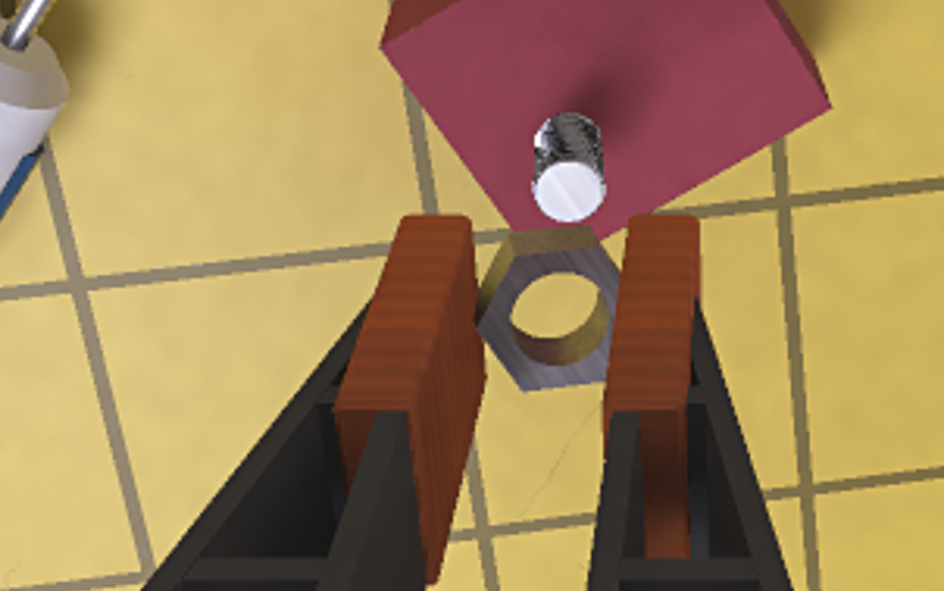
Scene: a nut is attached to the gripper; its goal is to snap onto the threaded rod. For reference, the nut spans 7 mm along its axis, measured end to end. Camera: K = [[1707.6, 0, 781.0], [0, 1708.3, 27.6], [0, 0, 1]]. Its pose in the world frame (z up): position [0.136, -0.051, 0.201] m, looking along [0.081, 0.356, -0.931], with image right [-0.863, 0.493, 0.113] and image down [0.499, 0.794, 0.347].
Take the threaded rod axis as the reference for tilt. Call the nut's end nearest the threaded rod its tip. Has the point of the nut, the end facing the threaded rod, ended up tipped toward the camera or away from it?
Away from it
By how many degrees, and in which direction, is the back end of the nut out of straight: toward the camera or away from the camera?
9°, toward the camera
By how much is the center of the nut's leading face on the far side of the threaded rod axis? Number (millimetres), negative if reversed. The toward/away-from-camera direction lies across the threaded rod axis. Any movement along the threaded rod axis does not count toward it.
-4.3
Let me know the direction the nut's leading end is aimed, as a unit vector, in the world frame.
[0.19, 0.05, -0.98]
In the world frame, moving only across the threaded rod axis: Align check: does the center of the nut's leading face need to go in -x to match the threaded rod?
no
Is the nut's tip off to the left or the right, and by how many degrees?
The left, 8°
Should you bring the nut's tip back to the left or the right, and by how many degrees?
The right, 8°
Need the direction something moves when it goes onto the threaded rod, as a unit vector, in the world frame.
[0.00, 0.00, -1.00]
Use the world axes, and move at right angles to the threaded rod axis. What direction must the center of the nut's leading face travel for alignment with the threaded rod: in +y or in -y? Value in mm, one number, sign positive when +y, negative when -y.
+4.5
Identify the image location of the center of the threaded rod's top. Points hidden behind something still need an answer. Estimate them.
[568, 192]
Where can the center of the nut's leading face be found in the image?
[550, 293]
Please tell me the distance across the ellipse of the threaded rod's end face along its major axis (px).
70
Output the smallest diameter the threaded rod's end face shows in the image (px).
62
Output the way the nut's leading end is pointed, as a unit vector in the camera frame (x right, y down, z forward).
[-0.25, -0.20, 0.95]
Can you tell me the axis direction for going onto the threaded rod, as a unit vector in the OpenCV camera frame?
[-0.11, -0.35, 0.93]
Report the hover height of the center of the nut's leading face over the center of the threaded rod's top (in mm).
30.4
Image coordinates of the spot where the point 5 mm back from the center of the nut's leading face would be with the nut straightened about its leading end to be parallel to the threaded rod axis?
[550, 320]
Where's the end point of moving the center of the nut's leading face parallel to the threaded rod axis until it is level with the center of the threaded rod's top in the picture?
[554, 156]
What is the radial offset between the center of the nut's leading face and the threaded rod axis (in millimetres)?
4.6
